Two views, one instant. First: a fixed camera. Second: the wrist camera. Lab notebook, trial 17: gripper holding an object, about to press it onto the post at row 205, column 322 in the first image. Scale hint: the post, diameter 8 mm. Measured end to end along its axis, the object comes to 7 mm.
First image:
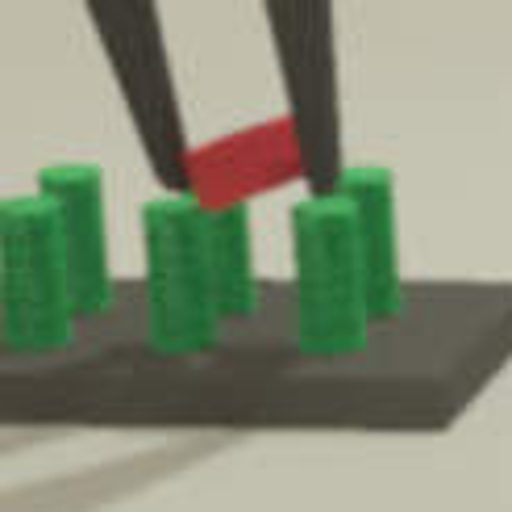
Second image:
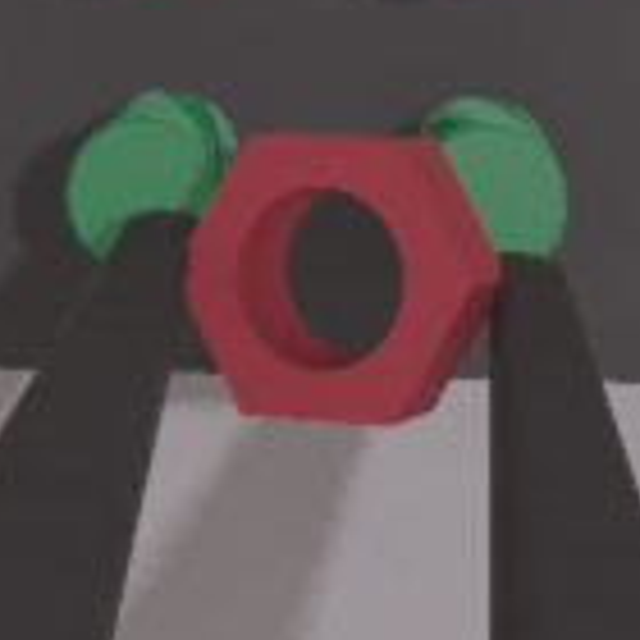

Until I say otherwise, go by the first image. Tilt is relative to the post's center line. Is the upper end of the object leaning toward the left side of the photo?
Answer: Yes

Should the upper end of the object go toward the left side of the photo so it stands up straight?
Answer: No

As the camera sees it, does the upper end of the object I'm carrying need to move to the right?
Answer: Yes

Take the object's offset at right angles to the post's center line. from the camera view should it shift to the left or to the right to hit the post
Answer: to the right

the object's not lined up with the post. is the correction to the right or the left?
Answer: to the right

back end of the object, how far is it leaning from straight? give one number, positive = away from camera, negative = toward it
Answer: +10°

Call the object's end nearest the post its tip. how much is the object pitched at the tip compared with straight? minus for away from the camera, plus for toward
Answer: +10°

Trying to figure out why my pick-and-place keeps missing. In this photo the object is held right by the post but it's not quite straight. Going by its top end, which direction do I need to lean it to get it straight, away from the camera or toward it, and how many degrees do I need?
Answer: Toward the camera, 10°

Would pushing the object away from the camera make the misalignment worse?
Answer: No

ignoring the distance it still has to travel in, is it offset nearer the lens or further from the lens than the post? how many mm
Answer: nearer the lens, 1 mm
